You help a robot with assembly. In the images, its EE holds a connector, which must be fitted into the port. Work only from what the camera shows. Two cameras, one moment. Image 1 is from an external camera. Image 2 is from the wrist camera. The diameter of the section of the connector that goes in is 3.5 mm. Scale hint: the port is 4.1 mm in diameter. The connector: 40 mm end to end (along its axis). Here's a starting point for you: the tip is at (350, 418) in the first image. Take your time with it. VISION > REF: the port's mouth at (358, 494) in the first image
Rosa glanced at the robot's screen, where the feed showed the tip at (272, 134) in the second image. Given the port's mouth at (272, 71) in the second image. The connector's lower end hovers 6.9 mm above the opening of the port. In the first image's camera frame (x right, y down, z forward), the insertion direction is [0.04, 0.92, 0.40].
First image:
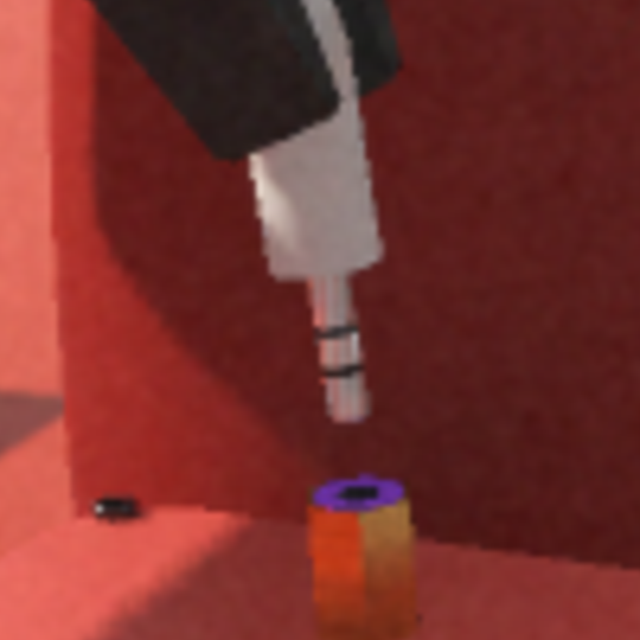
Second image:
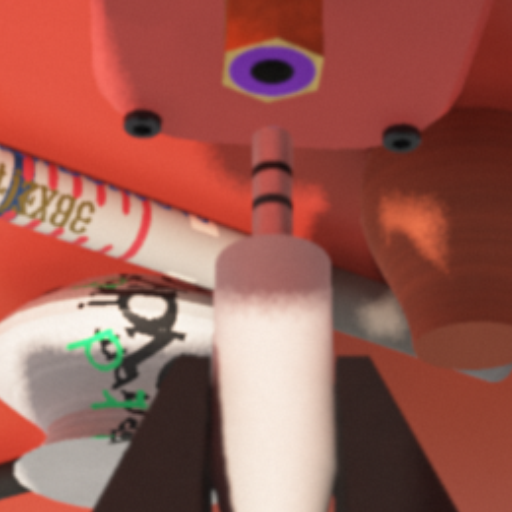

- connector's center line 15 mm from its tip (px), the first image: (323, 251)
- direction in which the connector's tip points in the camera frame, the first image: [0.13, 0.93, 0.35]
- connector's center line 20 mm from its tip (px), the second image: (272, 328)
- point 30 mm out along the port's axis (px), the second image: (269, 376)
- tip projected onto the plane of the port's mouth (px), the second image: (272, 69)
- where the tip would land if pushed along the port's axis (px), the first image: (355, 493)
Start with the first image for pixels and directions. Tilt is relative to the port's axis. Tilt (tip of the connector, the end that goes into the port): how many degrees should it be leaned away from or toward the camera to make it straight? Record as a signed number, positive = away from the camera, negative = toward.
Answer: 3.2°
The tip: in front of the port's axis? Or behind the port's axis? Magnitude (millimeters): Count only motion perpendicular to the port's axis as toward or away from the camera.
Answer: 0.2 mm behind
